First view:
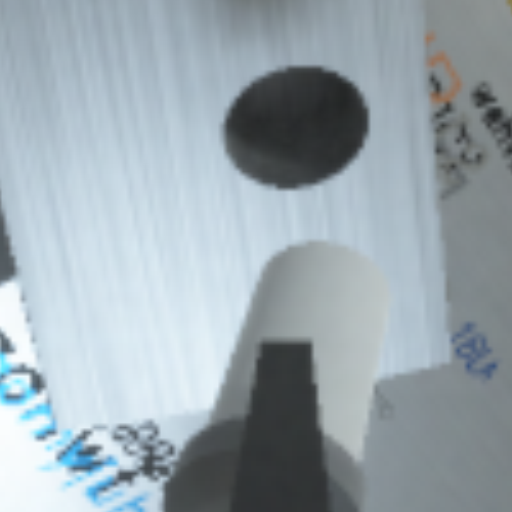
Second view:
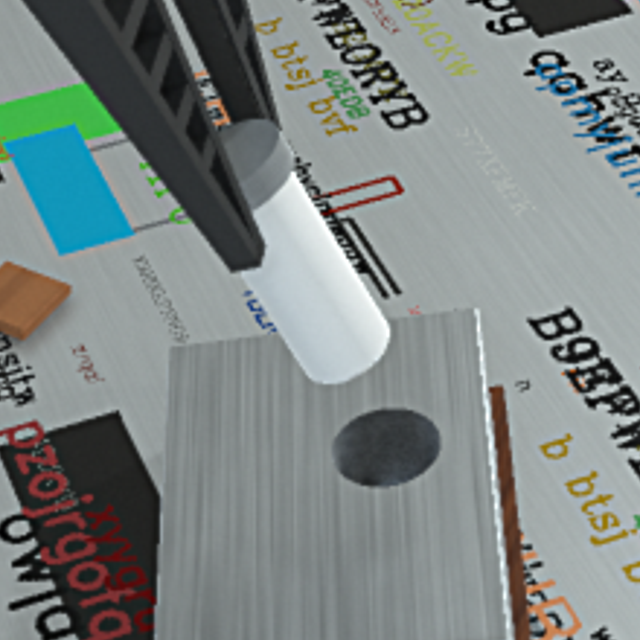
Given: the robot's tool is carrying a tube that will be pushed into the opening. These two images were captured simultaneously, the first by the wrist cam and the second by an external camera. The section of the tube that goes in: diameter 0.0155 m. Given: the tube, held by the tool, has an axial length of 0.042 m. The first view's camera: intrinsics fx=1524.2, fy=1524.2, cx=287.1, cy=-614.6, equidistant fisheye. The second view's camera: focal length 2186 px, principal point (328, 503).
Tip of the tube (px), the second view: (349, 353)
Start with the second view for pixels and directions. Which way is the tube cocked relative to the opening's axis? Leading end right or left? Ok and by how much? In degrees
18° right
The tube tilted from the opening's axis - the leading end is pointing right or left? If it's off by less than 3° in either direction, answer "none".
Right
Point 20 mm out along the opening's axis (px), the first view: (326, 211)
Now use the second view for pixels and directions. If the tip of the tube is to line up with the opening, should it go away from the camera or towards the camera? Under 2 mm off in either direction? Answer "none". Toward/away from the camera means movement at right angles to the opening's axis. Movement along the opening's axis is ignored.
Away
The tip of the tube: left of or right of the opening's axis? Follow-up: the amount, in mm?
3.0 mm left
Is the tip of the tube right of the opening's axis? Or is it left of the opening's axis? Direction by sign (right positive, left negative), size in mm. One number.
-3.0
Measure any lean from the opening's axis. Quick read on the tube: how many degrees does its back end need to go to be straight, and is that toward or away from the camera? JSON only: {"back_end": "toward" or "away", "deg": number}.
{"back_end": "toward", "deg": 8}
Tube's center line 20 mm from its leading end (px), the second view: (292, 263)
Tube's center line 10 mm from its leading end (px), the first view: (311, 338)
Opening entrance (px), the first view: (296, 128)
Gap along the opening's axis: 28.1 mm
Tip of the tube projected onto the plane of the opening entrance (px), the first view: (283, 168)
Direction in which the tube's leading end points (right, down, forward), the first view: [0.16, 0.00, 0.99]
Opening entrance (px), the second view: (386, 447)
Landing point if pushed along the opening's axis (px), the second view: (373, 472)
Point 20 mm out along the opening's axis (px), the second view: (370, 363)
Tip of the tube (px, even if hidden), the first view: (324, 291)
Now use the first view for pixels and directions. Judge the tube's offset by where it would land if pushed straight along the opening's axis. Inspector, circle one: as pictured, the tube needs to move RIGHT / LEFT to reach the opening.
Right
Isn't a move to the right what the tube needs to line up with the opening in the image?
Yes
